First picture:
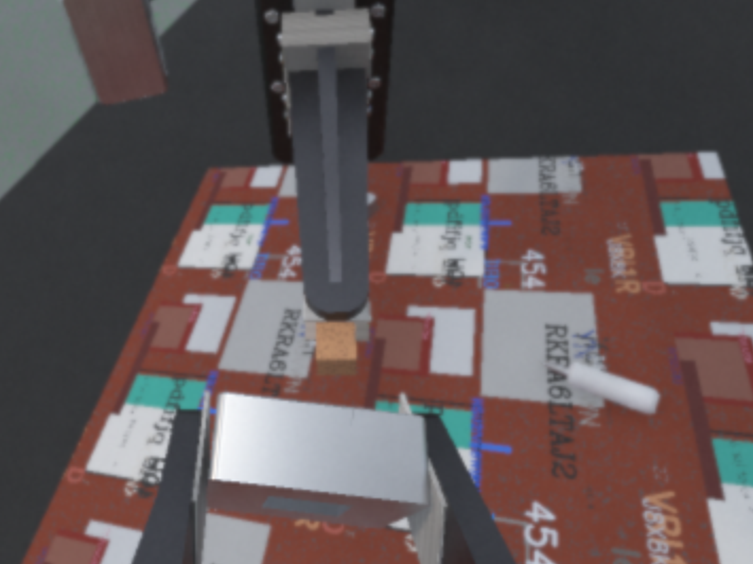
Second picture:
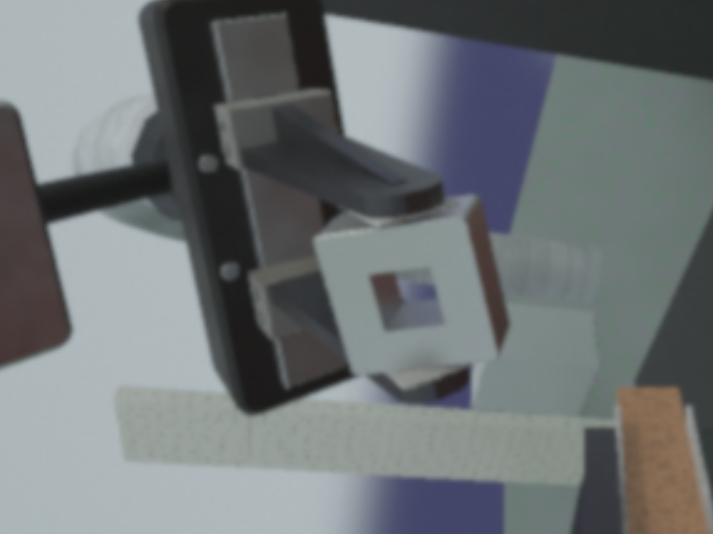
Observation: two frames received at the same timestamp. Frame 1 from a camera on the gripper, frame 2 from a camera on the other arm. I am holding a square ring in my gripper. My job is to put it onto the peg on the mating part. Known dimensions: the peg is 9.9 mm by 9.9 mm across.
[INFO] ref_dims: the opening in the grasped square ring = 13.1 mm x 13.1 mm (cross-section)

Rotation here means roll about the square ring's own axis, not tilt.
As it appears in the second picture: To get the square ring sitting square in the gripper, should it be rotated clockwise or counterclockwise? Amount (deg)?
clockwise, 4 degrees
